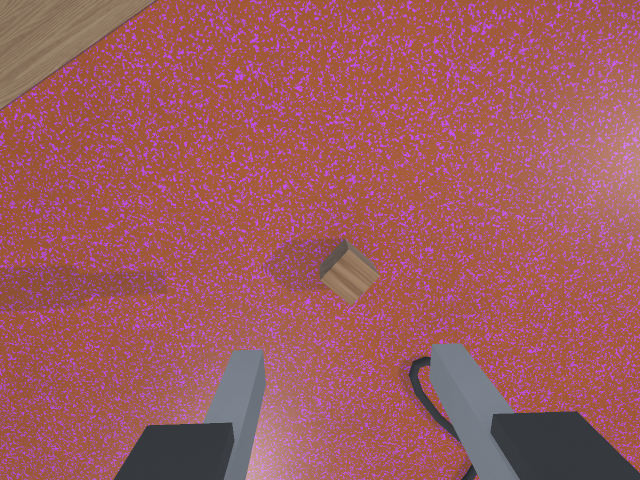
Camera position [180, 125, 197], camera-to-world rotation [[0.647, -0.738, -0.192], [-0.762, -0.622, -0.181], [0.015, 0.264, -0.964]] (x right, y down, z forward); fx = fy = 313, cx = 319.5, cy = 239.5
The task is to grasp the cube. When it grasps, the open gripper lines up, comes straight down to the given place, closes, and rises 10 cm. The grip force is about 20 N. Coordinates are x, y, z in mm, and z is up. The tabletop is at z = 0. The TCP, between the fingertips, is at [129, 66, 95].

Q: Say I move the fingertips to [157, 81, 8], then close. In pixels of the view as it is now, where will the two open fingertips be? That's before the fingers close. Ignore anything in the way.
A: [294, 232] and [395, 229]

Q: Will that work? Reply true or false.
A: false
